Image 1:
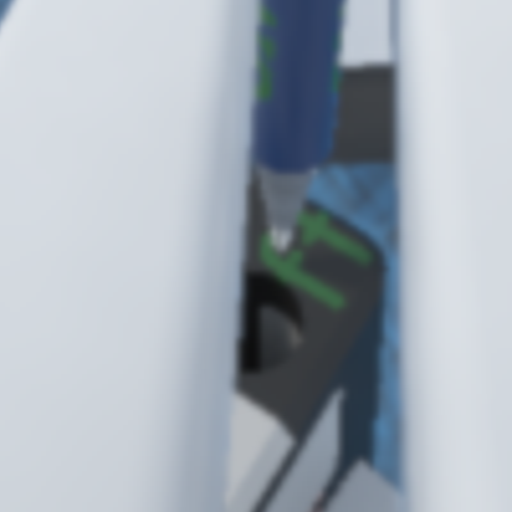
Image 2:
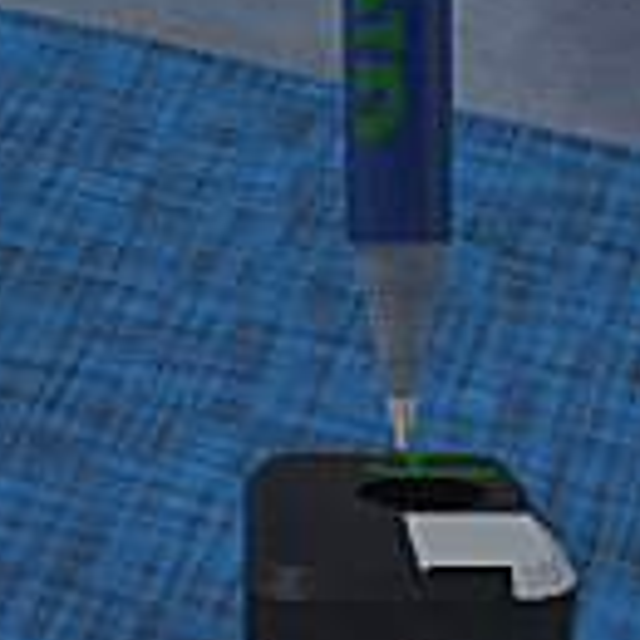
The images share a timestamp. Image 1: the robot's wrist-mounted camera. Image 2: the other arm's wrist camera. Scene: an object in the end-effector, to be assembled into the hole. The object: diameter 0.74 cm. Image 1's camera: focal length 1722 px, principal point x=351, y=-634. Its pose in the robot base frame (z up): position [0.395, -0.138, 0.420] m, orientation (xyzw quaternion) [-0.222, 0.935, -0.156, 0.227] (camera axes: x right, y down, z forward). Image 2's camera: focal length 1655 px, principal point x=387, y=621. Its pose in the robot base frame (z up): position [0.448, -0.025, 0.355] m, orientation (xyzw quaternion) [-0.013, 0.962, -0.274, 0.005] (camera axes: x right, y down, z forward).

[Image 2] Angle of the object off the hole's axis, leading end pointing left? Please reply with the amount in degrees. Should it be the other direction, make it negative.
-2
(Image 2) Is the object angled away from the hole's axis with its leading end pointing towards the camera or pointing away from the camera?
Towards
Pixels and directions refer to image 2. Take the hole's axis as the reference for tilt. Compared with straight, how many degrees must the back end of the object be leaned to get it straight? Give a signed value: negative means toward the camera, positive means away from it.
-7°
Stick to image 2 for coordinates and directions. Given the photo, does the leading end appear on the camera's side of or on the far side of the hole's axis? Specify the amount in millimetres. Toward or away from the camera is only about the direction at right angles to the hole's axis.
Far side, 6 mm
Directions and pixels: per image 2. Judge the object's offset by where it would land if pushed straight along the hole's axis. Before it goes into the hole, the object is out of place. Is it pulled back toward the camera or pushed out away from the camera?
Pushed out
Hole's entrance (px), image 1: x=252, y=320
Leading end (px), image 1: x=279, y=248
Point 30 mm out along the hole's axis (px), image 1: x=250, y=109
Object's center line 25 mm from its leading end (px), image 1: x=297, y=43
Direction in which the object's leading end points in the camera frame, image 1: [-0.08, 0.90, 0.43]
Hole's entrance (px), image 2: x=422, y=492
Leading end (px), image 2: x=402, y=446
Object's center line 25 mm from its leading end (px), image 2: x=397, y=75
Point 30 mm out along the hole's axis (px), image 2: x=433, y=20
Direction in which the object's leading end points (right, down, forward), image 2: [0.02, 0.98, 0.21]
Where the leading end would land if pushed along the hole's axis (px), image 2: x=402, y=471
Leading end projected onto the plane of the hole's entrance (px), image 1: x=279, y=260
